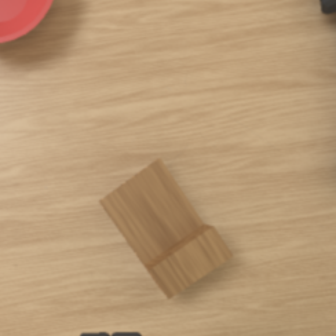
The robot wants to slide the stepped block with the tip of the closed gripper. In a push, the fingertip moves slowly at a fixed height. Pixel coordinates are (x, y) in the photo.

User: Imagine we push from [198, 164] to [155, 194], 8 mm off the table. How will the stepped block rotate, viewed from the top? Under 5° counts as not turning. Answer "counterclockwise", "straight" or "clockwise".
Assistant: counterclockwise

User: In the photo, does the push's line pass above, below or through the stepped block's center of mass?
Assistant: Above it

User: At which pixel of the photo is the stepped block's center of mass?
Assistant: [168, 237]
